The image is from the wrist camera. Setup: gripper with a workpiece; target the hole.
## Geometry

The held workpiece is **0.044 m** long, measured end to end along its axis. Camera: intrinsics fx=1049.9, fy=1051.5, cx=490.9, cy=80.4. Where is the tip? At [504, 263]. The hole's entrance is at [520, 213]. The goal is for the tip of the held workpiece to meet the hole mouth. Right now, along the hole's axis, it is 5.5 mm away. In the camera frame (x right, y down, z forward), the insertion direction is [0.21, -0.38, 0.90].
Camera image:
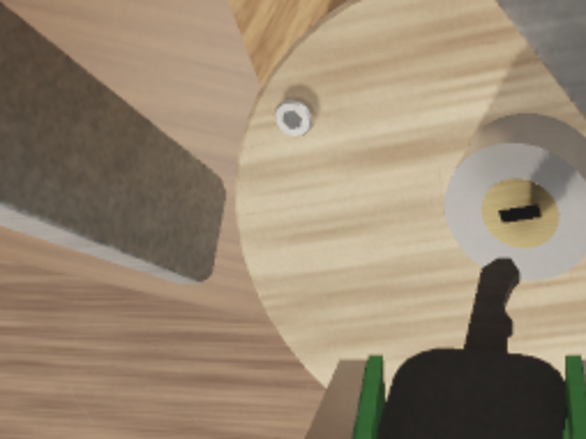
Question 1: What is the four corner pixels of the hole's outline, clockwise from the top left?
[497, 210], [538, 204], [542, 217], [502, 223]
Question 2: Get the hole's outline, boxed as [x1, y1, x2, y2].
[497, 204, 542, 223]
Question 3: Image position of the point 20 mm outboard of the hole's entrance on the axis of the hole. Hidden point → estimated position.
[492, 284]
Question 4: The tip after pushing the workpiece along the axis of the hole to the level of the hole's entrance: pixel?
[511, 244]
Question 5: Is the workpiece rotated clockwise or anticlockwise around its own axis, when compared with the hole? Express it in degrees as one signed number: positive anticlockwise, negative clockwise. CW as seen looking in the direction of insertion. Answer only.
-16.5
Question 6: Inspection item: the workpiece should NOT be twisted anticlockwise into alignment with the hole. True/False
False
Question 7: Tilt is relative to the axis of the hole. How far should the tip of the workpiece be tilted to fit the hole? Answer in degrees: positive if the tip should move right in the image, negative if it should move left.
+6.1°
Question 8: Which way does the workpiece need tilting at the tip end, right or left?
Right
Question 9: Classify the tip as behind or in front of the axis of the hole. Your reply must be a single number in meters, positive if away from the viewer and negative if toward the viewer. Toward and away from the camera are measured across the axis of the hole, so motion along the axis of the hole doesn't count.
0.0059
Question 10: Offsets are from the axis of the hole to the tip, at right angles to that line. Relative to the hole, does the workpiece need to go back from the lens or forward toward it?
Forward toward the lens, 5.9 mm.
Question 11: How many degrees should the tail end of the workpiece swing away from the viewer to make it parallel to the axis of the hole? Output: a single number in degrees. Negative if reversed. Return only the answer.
-3.6
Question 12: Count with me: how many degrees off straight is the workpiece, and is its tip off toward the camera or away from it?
3.6 degrees, toward the camera.
